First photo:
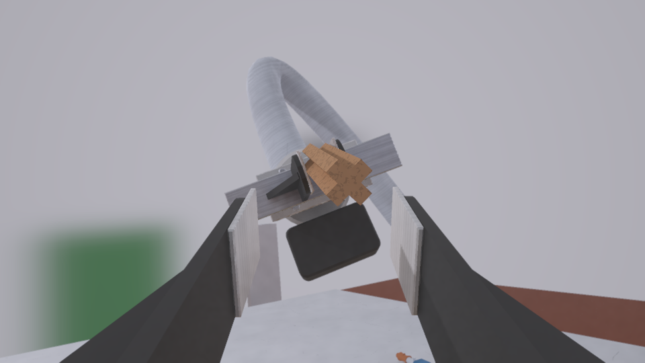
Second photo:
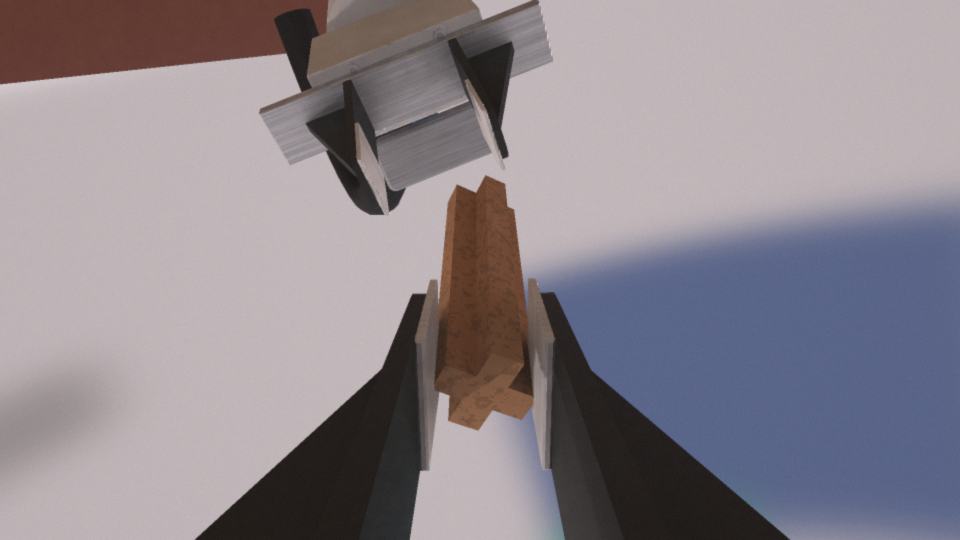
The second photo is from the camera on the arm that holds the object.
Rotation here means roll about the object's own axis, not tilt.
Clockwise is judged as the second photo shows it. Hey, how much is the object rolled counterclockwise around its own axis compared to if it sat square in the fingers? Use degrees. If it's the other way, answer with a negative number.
-26
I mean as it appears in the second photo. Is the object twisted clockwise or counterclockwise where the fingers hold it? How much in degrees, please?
clockwise, 26°
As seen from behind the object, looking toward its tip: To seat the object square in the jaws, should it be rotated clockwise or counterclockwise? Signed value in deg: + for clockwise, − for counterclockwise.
-26
